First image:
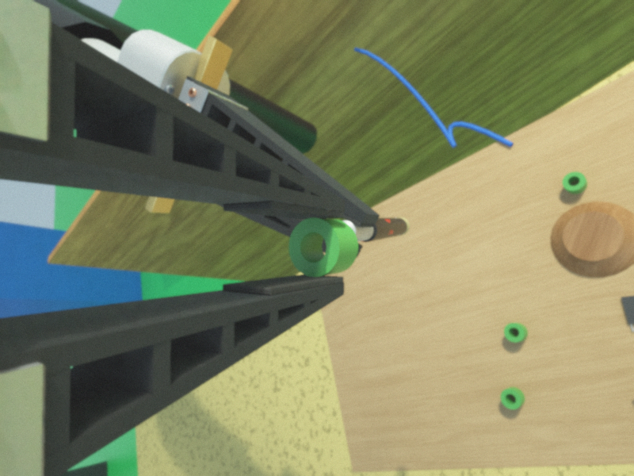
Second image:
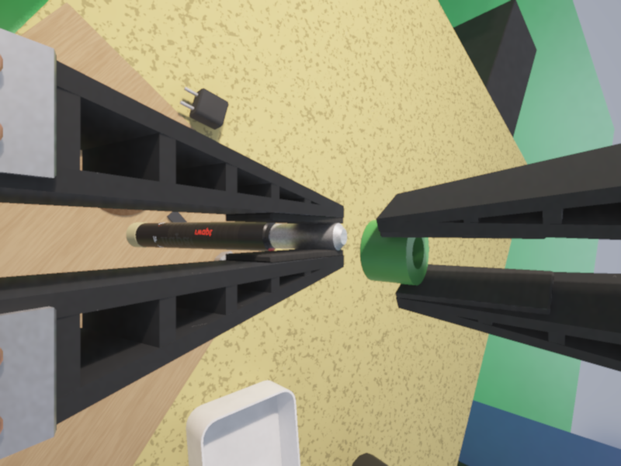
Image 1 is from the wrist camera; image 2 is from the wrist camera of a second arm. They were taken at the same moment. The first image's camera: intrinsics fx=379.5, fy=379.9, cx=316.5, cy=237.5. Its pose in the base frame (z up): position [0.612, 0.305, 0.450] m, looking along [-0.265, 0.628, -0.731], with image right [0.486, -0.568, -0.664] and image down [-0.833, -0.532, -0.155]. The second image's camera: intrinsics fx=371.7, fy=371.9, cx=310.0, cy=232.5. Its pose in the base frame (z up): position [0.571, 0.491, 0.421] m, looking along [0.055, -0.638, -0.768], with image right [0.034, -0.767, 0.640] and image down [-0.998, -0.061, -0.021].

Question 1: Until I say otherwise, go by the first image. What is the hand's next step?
Tilt the held object's rear end 4° down in the image and 6° towards the camera, pivoting on its leading end. Move the held object 5 mm up in the image and 1 mm towards the camera. Then slide it straight on.
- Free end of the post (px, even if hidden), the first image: [343, 232]
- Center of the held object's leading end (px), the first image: [333, 246]
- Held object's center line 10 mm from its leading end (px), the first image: [321, 247]
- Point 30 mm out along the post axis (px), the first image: [312, 235]
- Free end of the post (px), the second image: [343, 236]
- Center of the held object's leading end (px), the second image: [373, 250]
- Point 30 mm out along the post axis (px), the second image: [432, 237]
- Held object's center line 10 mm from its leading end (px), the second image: [401, 251]
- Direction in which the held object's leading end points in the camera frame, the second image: [-0.81, -0.02, 0.58]
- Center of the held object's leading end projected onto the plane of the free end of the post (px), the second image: [346, 249]
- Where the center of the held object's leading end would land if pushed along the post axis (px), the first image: [343, 244]
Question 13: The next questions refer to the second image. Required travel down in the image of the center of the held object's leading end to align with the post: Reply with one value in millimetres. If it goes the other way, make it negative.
-4
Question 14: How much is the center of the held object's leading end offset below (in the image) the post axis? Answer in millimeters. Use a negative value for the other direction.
4
